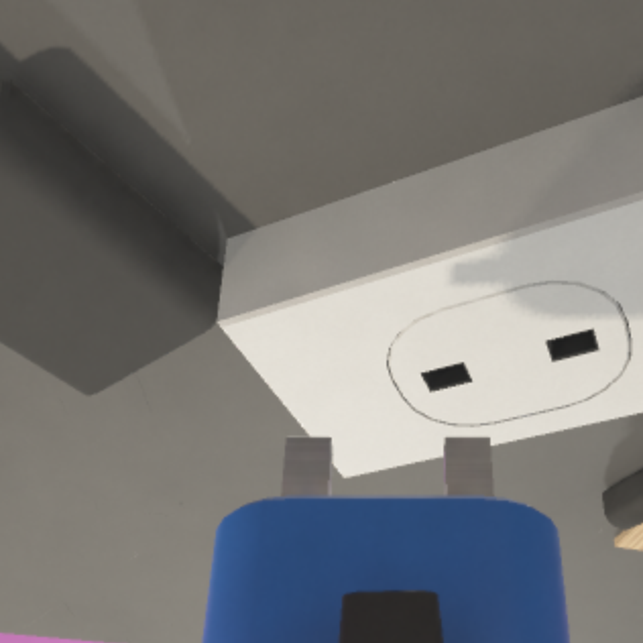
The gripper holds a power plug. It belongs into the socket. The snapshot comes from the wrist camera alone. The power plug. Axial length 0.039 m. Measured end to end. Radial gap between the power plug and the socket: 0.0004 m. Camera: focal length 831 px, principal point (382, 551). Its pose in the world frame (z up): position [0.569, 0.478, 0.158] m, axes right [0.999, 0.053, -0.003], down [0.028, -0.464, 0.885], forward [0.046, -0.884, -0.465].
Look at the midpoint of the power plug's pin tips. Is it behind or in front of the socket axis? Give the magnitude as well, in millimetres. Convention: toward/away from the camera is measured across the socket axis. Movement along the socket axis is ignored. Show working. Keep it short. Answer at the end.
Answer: Leading end at (388, 442), socket at (507, 362)
Gap along the axis ≈ 26.9 mm
Pushed straight in, it lands at (388, 300)
Its miss has a component of 69.4 px toward the viewer
Scale that way ≈ 4.25 px/mm
Offset = 69.4 / 4.25 = 16.3 mm
Final answer: In front, 16.3 mm
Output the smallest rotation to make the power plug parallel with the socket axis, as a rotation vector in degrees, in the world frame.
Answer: [1, 0, 0]
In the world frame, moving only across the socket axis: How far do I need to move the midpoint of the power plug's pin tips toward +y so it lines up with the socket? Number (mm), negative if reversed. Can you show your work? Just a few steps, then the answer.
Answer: Move to the right ≈ 19.0 mm, along [0.99, 0.16, 0.00]
Move away from the viewer ≈ 16.3 mm, along [0.16, -0.99, 0.00]
y: 19.0 × 0.16 + 16.3 × -0.99 = -13.1 mm
Final answer: -13.1
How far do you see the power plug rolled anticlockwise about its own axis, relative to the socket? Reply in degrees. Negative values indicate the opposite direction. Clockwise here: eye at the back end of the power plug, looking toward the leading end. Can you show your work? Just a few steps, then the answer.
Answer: Across its leading end, its midline runs from (287, 442) to (488, 442)
Matched to the socket, that would run from (298, 463) to (485, 420)
So it's rolled about 21° clockwise
Final answer: -21
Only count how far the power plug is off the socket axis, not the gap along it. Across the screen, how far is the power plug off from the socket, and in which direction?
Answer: 19.0 mm to the left
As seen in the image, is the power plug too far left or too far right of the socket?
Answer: Too far left
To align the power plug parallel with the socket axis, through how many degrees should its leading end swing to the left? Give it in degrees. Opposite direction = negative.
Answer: 0
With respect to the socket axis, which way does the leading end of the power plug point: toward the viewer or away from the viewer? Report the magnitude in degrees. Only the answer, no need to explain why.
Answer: Away, 1 degree
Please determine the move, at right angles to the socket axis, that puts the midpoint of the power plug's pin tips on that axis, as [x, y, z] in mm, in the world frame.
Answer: [21.3, -13.1, 0.0]
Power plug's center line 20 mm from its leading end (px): (386, 568)
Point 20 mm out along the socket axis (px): (516, 459)
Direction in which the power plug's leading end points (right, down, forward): [0.01, -0.88, 0.48]
